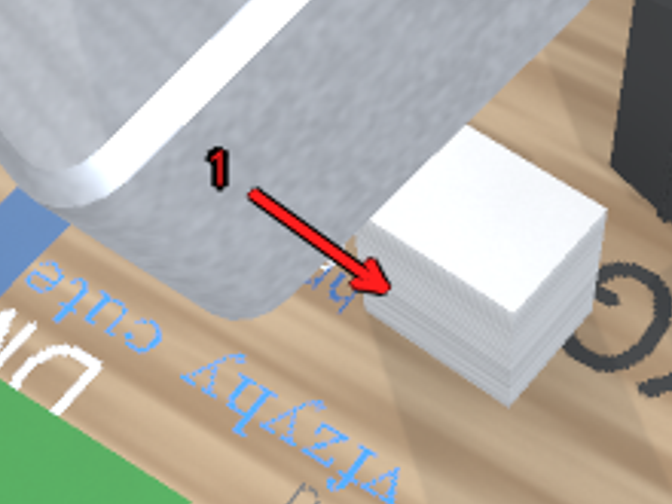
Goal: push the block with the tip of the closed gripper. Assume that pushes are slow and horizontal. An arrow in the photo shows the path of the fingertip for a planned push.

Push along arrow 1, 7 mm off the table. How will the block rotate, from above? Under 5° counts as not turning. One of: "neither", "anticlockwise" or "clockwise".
anticlockwise
